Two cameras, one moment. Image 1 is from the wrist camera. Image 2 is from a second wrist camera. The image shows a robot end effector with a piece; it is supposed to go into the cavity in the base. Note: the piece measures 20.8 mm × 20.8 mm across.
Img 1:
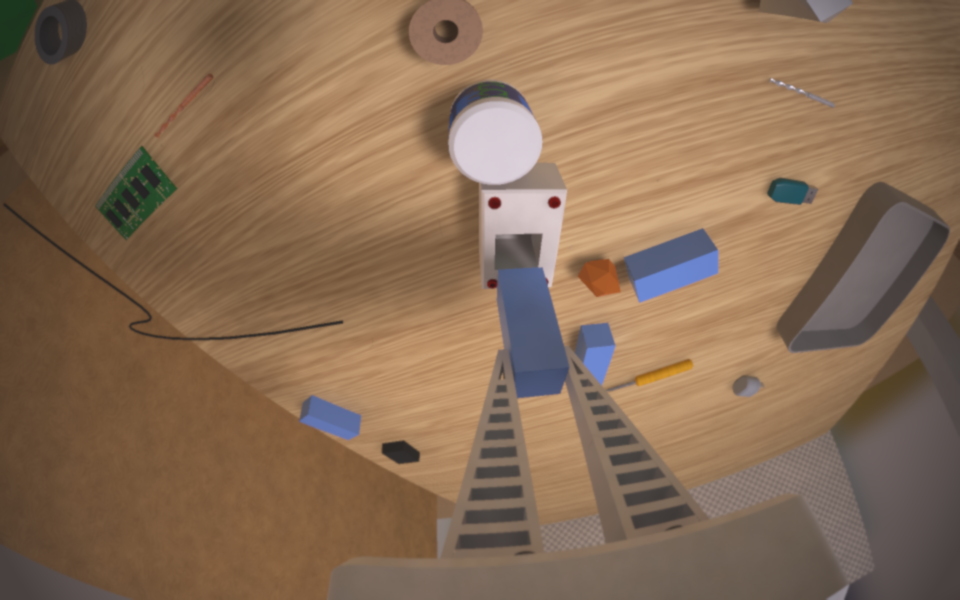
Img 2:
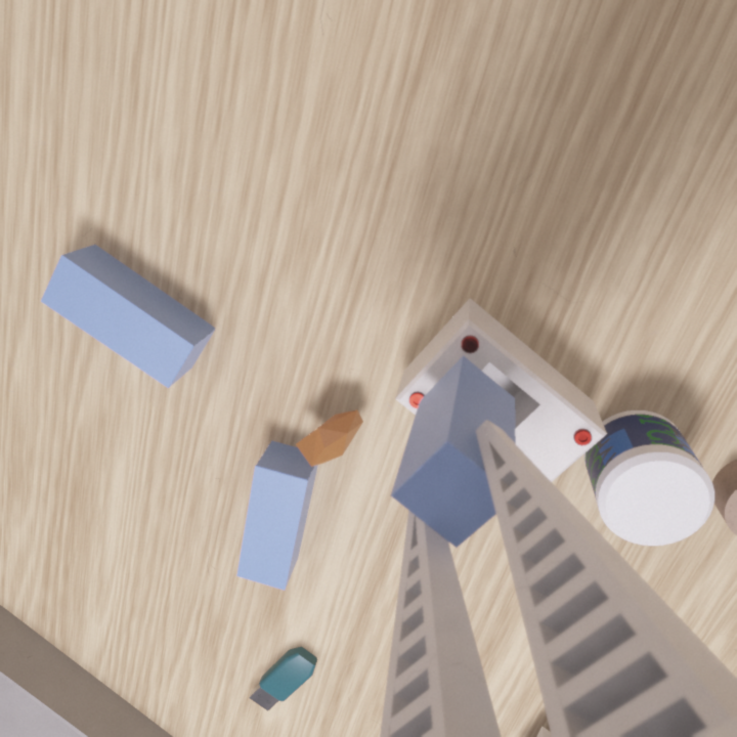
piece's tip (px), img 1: (518, 283)
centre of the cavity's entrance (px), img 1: (517, 252)
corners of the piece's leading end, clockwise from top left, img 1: (497, 269), (542, 266), (537, 297), (496, 299)
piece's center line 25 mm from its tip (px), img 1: (527, 324)
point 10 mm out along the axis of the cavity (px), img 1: (520, 266)
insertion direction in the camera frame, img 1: [-0.05, -0.73, 0.68]
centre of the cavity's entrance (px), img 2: (492, 406)
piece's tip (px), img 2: (466, 399)
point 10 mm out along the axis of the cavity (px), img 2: (492, 419)
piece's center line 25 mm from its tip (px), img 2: (460, 436)
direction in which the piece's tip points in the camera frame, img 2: [0.20, -0.38, 0.90]
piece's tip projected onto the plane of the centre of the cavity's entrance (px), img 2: (467, 386)
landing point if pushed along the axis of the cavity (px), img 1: (516, 269)
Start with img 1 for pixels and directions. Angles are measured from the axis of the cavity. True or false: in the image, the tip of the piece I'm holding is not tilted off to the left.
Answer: False
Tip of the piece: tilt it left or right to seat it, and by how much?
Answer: Right by 2°
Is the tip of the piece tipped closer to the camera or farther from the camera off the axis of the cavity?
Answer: closer
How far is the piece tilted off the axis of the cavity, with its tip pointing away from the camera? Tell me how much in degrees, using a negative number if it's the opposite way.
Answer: -2
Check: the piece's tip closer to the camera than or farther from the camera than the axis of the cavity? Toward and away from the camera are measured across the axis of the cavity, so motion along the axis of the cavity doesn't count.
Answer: farther
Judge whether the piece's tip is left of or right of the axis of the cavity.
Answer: left
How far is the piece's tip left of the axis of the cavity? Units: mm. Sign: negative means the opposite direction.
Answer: 2.2
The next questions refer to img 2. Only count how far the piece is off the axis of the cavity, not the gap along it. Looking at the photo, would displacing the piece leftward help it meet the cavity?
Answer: No
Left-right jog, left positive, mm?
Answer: -8.1 mm
